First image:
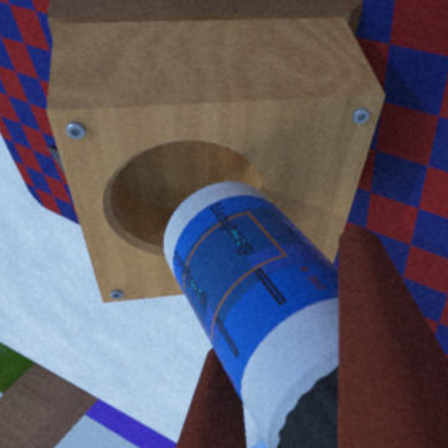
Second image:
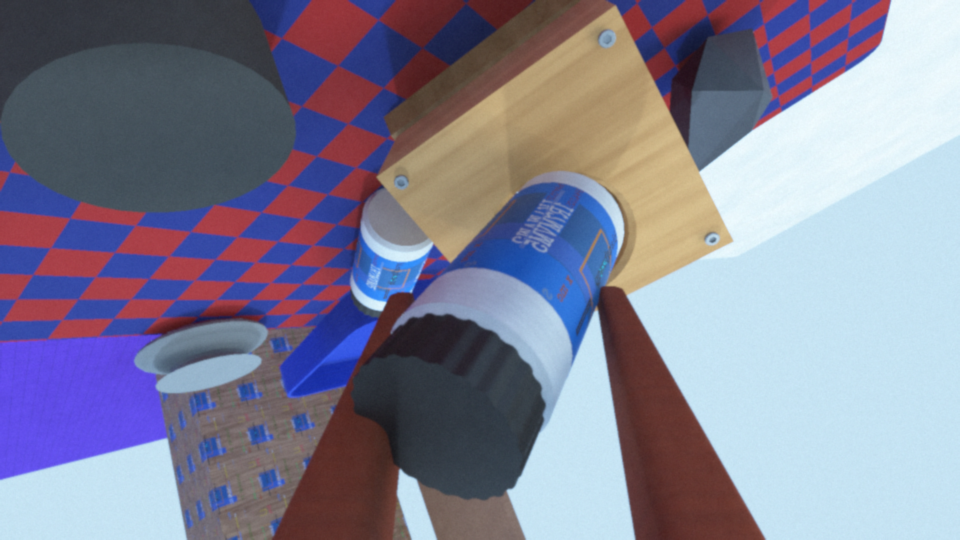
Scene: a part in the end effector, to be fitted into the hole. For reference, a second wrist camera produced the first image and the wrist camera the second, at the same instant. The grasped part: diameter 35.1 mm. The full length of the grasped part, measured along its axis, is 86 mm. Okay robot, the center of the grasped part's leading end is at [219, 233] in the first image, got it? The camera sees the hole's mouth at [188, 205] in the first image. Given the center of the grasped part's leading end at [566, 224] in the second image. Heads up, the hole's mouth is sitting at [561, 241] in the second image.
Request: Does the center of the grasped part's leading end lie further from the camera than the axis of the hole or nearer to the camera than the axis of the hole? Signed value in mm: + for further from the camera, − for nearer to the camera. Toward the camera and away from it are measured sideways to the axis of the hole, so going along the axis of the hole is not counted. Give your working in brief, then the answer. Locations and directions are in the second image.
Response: The second image: leading end at [566, 224], hole at [561, 241]
The first image: leading end at [219, 233], hole at [188, 205]
Let g be the gap along the axis, d the offset away from the second image's camera, and s the offset to the right in the second image
s ≈ 2.8 mm
In the second image it looks -4.8 mm out along the axis: 0.51 g + 0.86 d - 0.01 s = -4.8
In the first image it looks 9.4 mm out along the axis: 0.72 g - 0.26 d + 0.64 s = 9.4
Solving: g = 7.1 mm, d = -9.7 mm
=> -9.7
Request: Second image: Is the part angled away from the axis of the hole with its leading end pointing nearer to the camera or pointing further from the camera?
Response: further
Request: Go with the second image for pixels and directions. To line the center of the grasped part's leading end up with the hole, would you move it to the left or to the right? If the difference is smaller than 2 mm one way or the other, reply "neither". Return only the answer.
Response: left
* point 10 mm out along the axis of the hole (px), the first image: [192, 230]
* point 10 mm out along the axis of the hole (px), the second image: [564, 257]
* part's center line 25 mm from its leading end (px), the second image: [540, 263]
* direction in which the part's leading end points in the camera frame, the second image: [0.40, -0.49, 0.77]
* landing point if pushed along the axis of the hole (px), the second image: [563, 213]
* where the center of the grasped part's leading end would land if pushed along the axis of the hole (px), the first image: [216, 216]
